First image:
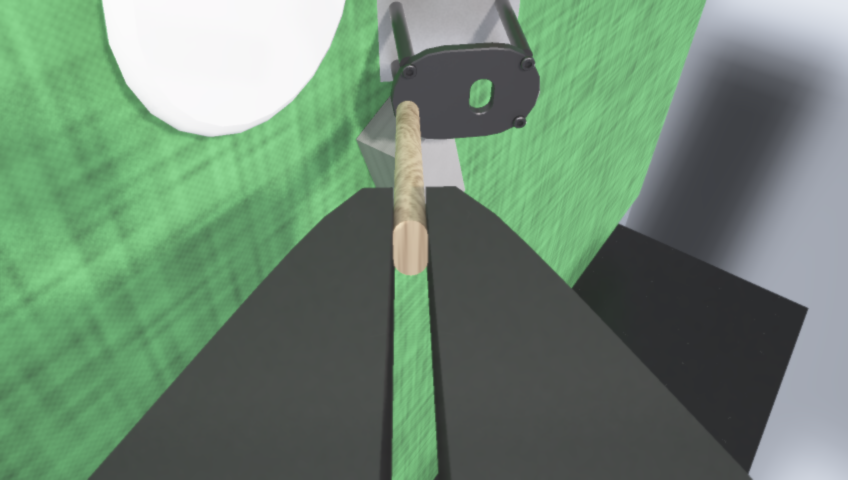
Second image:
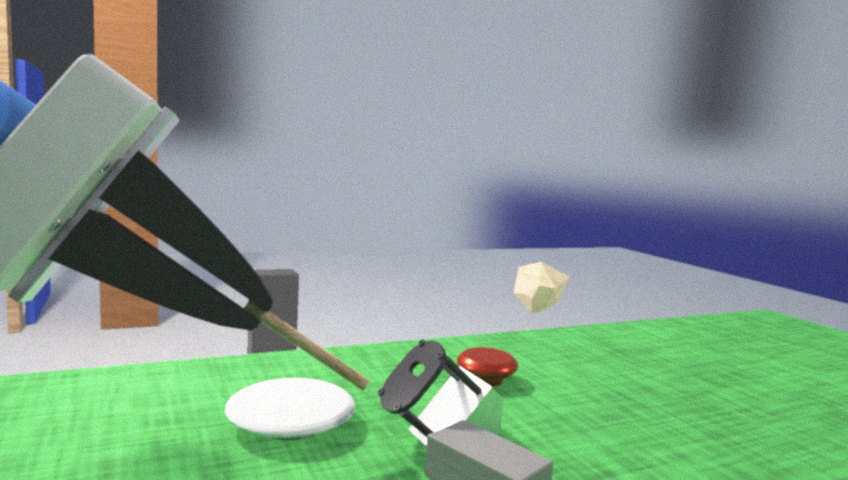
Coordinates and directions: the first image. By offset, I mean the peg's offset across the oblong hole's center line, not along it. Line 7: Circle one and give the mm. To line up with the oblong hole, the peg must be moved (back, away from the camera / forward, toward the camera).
Back, away from the camera, 11 mm
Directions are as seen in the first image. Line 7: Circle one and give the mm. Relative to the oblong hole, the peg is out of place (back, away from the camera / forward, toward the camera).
Forward, toward the camera, 11 mm
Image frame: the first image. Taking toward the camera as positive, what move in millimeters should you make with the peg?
-11 mm
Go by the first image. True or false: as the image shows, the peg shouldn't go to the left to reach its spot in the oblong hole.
True
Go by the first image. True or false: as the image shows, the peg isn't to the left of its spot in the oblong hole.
False
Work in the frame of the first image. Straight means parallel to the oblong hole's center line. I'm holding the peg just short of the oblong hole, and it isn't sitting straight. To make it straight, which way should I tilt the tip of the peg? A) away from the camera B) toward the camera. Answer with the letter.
B
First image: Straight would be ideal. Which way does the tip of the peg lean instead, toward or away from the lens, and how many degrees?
Away from the lens, 20°
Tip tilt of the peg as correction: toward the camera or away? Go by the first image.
As correction, the tip should be tilted 20° toward the camera.
